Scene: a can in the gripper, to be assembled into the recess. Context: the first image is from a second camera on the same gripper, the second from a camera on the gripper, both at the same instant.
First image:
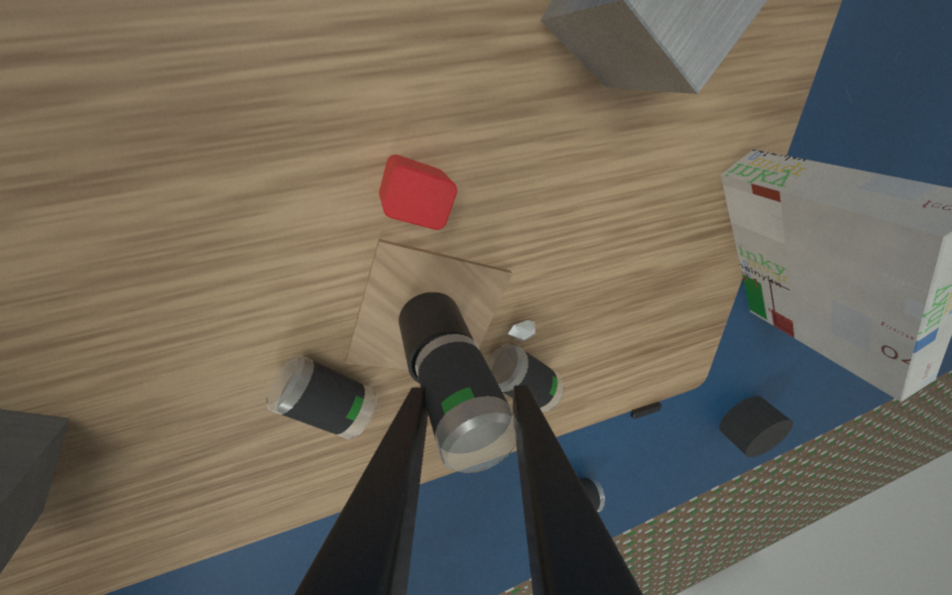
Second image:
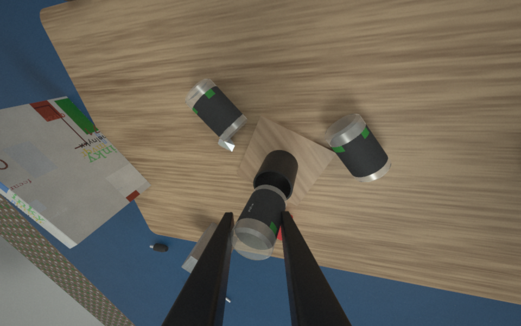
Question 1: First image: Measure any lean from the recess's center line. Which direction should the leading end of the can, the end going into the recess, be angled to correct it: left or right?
right
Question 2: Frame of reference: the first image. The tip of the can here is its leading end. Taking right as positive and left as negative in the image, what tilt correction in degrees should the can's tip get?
2°
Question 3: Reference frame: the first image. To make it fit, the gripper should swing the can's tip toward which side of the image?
Right
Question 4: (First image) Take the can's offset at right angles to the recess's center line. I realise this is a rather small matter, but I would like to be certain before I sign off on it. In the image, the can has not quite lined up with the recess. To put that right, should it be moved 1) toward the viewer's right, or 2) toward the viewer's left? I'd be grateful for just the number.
2
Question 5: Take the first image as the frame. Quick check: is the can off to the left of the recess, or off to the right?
It's off to the right.
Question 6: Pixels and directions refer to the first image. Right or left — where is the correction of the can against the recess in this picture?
Left
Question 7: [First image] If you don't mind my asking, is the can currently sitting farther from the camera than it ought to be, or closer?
closer
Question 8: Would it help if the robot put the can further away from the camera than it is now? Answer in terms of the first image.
Yes
